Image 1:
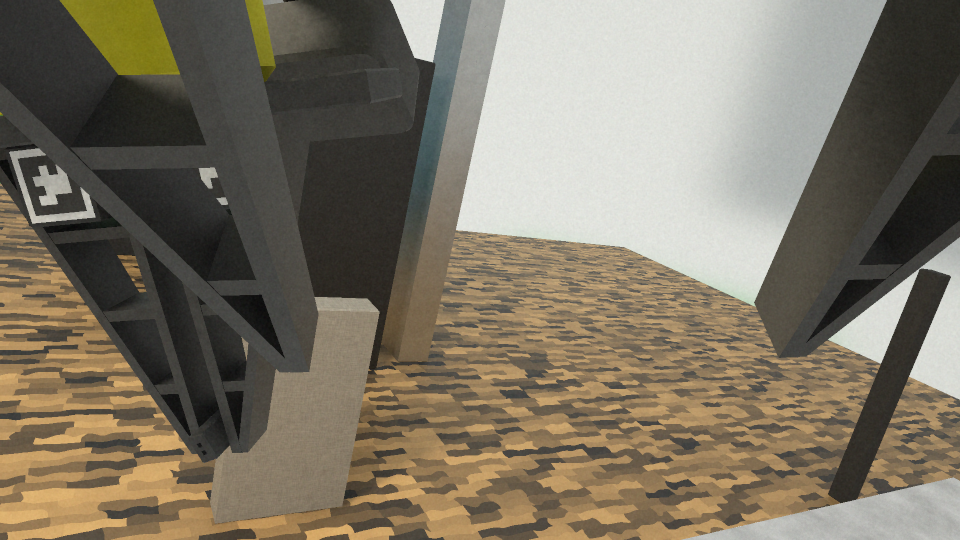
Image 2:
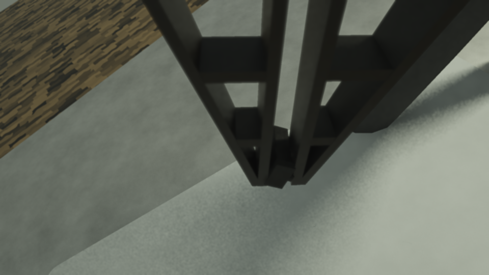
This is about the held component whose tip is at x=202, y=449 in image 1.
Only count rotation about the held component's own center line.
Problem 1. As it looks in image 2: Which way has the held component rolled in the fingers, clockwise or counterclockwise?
Clockwise
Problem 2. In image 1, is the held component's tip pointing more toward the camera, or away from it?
Toward
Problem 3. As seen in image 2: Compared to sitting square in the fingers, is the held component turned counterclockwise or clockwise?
Clockwise
